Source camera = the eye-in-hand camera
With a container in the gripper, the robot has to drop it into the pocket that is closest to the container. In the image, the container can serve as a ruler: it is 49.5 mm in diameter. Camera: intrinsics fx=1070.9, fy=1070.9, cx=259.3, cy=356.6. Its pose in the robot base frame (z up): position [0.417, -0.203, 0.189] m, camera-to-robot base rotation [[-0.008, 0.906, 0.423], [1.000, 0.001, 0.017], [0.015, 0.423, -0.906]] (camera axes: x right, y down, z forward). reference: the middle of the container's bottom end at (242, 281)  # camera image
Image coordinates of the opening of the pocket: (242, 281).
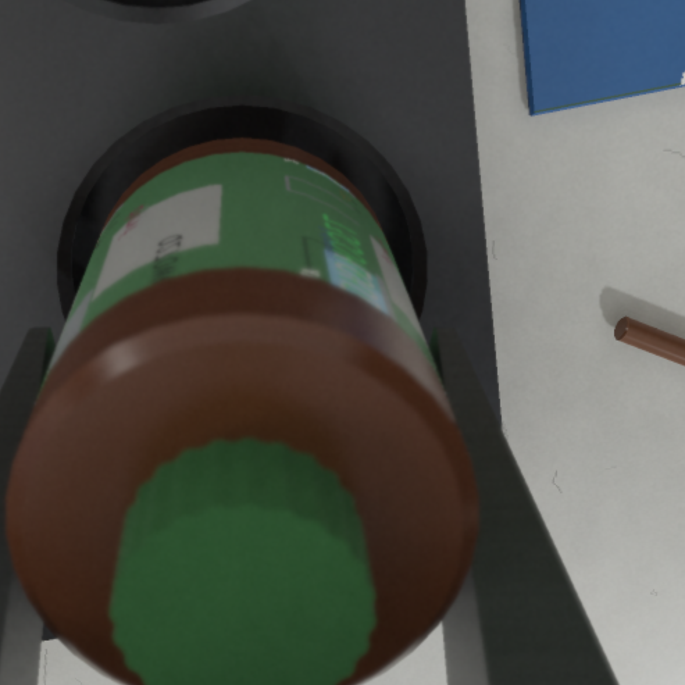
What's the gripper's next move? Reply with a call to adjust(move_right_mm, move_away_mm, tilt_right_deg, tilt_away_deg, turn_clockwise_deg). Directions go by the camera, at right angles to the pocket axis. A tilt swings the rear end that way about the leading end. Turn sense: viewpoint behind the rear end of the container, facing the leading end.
adjust(0.0, 0.1, 0, 0, 0)
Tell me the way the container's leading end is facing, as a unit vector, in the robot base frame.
[0.01, 0.00, -1.00]
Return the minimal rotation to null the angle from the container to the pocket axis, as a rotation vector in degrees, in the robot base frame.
[0, 0, 0]
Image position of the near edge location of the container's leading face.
(242, 147)
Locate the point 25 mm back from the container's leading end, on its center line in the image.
(242, 342)
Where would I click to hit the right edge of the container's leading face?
(377, 281)
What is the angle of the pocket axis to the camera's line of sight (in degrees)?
21
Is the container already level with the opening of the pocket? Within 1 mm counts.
Yes
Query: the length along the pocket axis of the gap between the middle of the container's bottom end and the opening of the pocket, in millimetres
0
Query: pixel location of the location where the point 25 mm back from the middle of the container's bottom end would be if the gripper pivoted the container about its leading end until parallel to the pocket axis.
(242, 343)
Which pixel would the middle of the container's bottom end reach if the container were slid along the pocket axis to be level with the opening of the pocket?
(242, 281)
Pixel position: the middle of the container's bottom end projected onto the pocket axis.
(242, 282)
